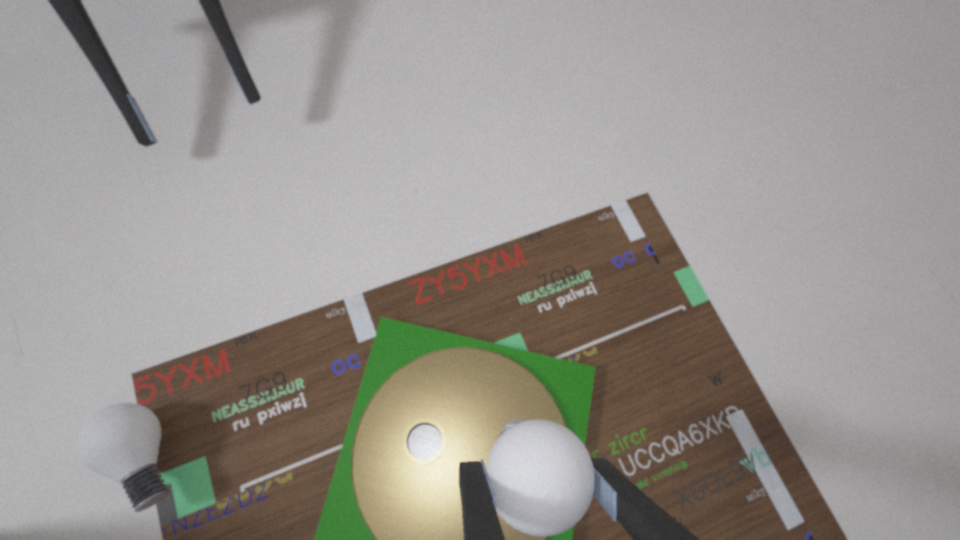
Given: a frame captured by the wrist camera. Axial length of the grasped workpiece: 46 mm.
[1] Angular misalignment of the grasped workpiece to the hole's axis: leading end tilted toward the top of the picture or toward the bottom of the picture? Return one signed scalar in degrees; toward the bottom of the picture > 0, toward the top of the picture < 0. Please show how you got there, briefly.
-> Leading end at [518, 439]
30 mm back along its center line: [538, 473]
If it were straight, that would be at [533, 434]
The difference has a component of 39.2 px toward the bottom of the picture
At about 3.76 px/mm, that's 39.2 / 3.76 = 10.4 mm
Its rear end leans asin(10.4 / 30) = 20° that way, so its leading end points toward the top of the picture
Answer: -20

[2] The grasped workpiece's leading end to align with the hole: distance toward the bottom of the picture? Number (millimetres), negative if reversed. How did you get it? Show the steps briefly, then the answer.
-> Leading end at [518, 439], hole at [424, 440]
Gap along the axis ≈ 41.4 mm
Pushed straight in, it lands at [503, 444]
Its miss has a component of 3.1 px toward the bottom of the picture
Scale that way ≈ 2.56 px/mm
Offset = 3.1 / 2.56 = 1.2 mm
Answer: -1.2

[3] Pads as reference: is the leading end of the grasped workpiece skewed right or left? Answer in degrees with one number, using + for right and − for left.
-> 0

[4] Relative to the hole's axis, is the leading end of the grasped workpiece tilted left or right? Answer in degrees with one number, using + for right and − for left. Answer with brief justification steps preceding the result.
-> Leading end at [518, 439]
30 mm back along its center line: [538, 473]
If it were straight, that would be at [533, 434]
The difference has a component of 4.5 px right
At about 3.5 px/mm, that's 4.5 / 3.5 = 1.3 mm
Its rear end leans asin(1.3 / 30) = 2° that way, so its leading end points left
Answer: -2

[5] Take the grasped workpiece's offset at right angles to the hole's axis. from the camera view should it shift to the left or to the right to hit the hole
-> to the left

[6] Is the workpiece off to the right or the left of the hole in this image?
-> The right

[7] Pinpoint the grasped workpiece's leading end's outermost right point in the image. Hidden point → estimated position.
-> [537, 439]

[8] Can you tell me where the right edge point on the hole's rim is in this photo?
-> [442, 440]

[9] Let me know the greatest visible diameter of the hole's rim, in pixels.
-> 37

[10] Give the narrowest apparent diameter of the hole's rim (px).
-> 35

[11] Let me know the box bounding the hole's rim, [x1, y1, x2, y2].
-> [406, 422, 441, 459]

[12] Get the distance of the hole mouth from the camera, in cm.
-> 22.4 cm

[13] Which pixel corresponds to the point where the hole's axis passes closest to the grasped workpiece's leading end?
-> [421, 435]
